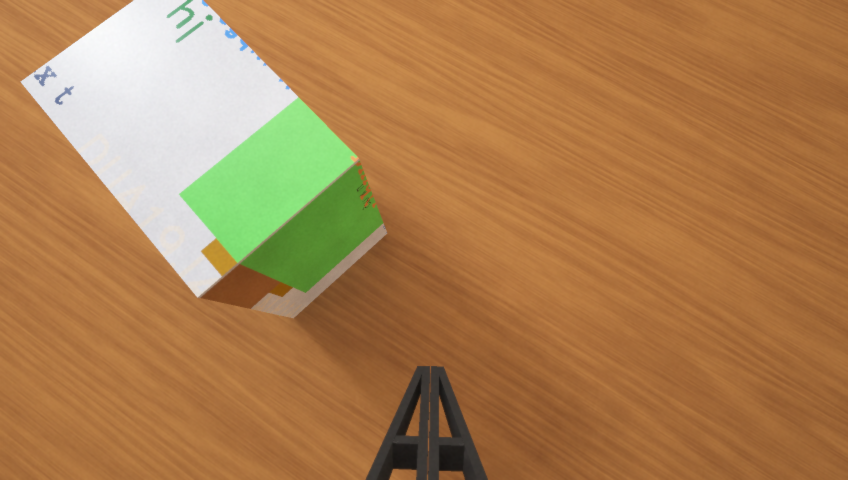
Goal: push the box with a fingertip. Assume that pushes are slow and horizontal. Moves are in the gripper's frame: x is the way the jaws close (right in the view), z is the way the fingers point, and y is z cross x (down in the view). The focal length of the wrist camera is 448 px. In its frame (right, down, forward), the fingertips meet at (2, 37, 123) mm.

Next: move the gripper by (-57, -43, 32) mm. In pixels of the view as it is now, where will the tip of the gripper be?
(247, 184)

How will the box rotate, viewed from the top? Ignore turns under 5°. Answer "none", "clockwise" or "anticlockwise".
none
